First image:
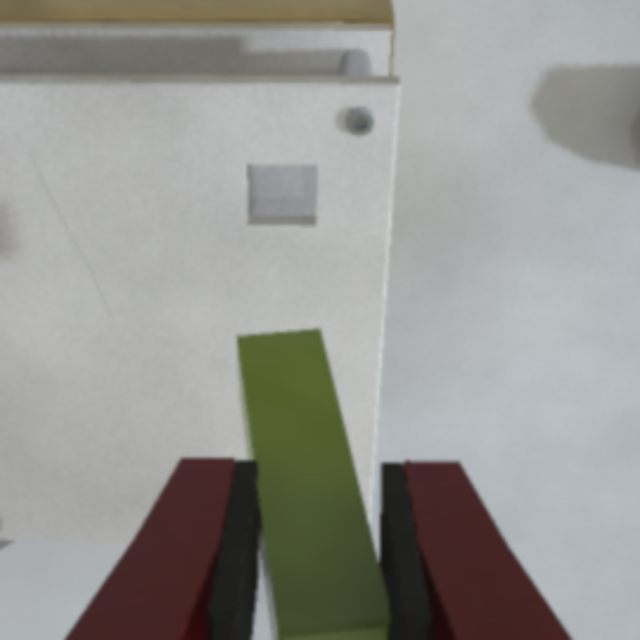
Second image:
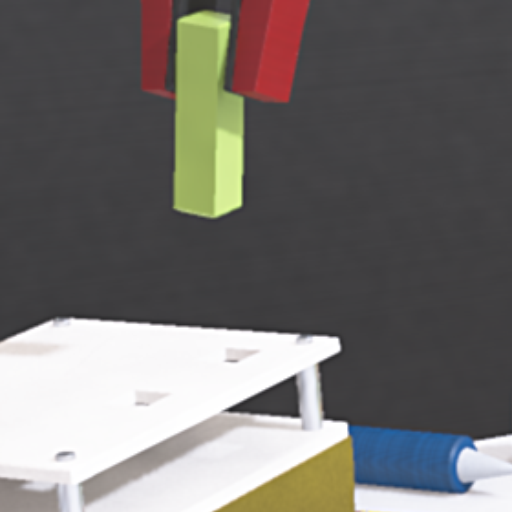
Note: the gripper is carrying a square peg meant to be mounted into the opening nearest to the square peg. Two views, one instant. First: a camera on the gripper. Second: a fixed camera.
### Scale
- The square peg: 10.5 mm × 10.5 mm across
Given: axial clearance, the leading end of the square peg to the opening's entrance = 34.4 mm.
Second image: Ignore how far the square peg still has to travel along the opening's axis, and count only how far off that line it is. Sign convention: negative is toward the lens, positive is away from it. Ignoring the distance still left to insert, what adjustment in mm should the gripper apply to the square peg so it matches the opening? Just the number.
3.4

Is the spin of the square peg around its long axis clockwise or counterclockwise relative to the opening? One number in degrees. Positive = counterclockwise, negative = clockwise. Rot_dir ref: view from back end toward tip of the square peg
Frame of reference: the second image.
1

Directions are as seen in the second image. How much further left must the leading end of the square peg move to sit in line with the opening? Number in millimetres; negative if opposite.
-1.7

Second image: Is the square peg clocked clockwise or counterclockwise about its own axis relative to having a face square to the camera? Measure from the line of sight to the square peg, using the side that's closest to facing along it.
clockwise

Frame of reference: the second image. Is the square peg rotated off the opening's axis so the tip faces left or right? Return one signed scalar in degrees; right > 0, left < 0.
-7

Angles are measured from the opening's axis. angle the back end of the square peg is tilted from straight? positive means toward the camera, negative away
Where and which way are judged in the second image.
+6°
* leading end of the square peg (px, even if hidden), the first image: (278, 361)
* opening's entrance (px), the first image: (281, 195)
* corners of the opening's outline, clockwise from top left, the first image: (245, 164), (317, 164), (316, 225), (246, 225)
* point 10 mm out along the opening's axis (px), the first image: (279, 231)
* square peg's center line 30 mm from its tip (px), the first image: (314, 551)
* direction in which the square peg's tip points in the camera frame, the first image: [-0.10, -0.56, 0.82]
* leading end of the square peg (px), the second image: (207, 208)
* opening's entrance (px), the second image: (230, 355)
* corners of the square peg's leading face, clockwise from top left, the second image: (178, 210), (201, 200), (237, 207), (214, 217)
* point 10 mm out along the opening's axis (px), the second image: (226, 311)
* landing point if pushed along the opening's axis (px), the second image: (223, 359)
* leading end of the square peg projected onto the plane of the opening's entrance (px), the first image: (285, 216)
